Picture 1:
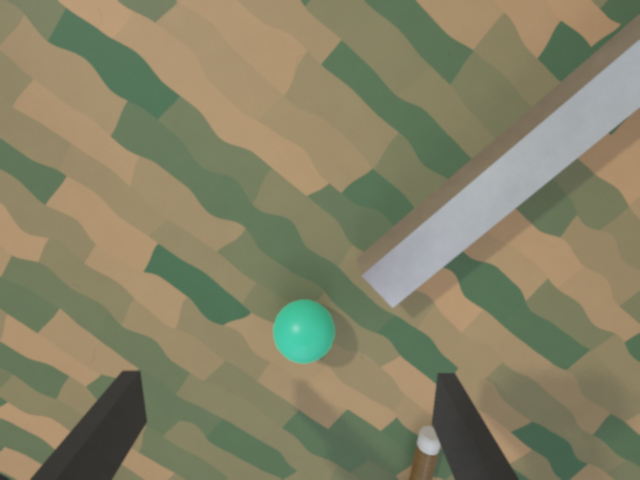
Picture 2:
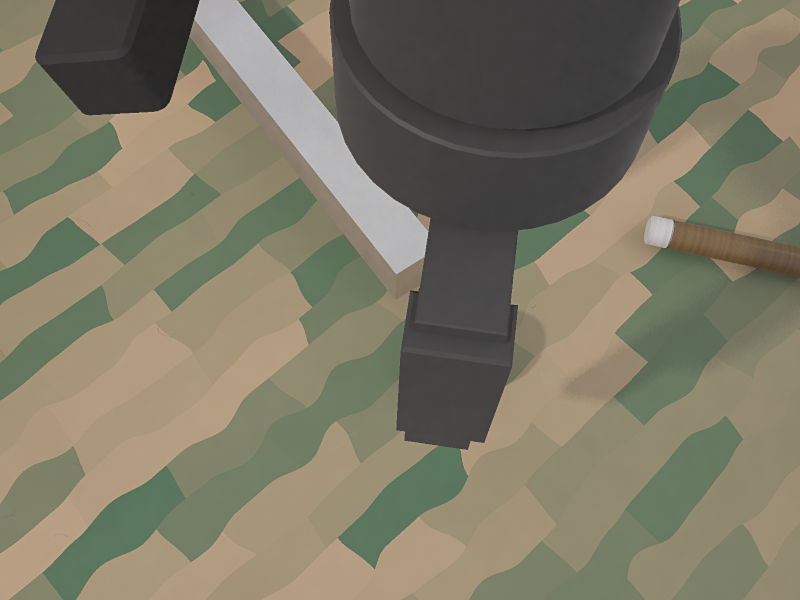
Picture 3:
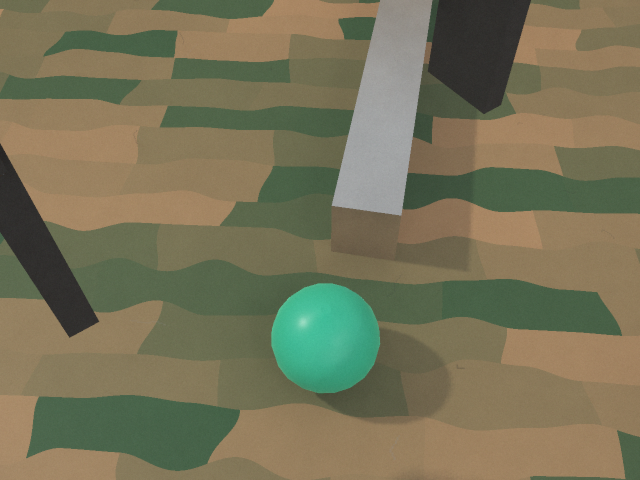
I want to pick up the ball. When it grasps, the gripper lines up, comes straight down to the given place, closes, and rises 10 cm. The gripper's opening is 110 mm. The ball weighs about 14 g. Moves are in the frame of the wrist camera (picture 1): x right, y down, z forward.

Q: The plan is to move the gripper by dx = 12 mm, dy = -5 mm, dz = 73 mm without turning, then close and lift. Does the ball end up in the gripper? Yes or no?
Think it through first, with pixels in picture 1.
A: Open fingertips: (227, 331) and (414, 333)
Their height above the table: 13 mm
Way in: clear.
The fingers overlap it by 22 mm from their tips.
Width at the pads: 34 mm
Once gripped, the pads press on it head-on.
Weight: about 14 g
Center of mass: (304, 330), 4 mm horizontally from the middle of where it's gripped
The pads can hold that.
Answer: Yes

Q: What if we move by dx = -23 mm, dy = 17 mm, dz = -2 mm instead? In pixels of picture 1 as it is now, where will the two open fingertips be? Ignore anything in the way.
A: (81, 440) and (374, 442)

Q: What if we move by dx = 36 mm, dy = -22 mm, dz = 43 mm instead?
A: (258, 313) and (476, 315)

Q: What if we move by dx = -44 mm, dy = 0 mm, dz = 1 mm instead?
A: (31, 393) and (318, 395)

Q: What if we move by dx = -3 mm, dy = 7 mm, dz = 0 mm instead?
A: (137, 413) and (426, 415)

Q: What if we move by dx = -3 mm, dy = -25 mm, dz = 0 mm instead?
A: (138, 327) and (426, 330)

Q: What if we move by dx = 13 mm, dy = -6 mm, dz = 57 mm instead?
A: (221, 338) and (424, 340)

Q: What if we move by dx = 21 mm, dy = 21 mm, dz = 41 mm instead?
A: (227, 399) and (448, 401)

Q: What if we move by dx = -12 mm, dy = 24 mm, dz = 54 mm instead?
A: (172, 394) and (378, 396)
